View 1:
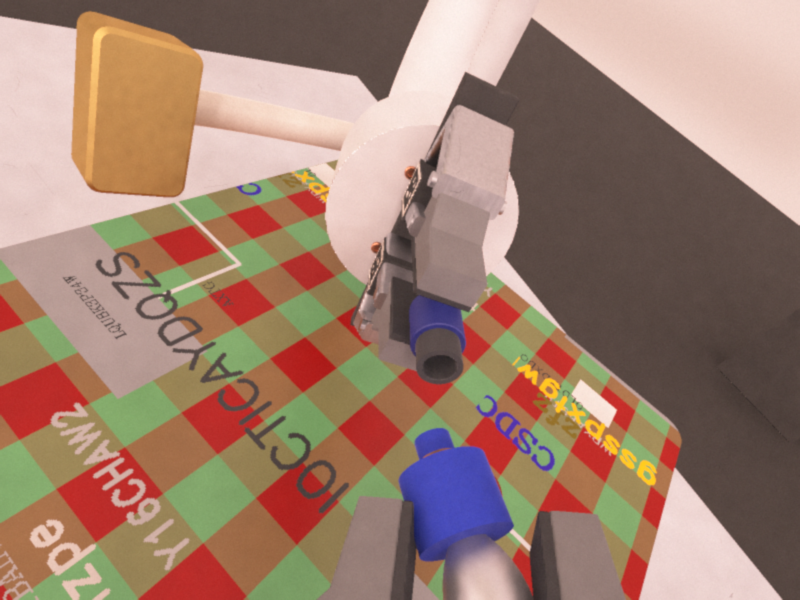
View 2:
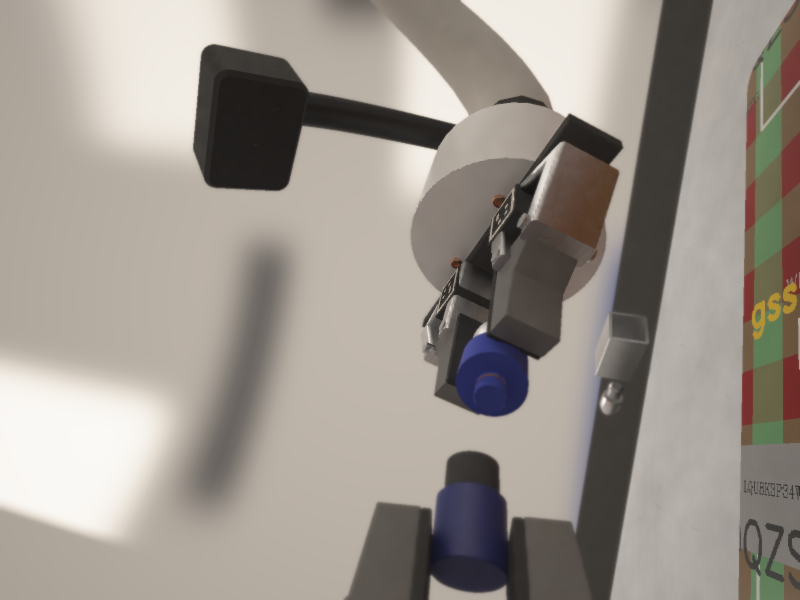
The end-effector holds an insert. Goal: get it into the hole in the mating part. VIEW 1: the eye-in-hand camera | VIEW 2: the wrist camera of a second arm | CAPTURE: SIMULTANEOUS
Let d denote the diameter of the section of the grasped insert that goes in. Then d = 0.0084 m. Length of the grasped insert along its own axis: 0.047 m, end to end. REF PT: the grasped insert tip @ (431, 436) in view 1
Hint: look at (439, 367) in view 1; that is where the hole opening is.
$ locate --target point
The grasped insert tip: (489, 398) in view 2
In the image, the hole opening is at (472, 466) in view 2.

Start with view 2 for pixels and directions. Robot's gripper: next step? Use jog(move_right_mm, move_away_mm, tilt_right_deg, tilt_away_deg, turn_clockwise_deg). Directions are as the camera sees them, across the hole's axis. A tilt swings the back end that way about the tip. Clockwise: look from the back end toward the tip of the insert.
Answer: jog(-3.7, 1.6, -4, -20, 0)
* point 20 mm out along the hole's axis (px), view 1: (445, 431)
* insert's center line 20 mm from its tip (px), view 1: (461, 526)
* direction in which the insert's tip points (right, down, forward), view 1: [-0.27, -0.73, 0.63]
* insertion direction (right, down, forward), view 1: [0.01, -0.60, 0.80]
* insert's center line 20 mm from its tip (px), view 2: (494, 365)
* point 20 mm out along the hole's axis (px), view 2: (475, 400)
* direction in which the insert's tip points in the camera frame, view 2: [-0.24, 0.30, -0.92]
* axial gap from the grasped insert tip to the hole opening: 19.5 mm
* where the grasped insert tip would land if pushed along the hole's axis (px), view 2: (489, 464)
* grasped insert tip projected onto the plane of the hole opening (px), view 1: (427, 375)
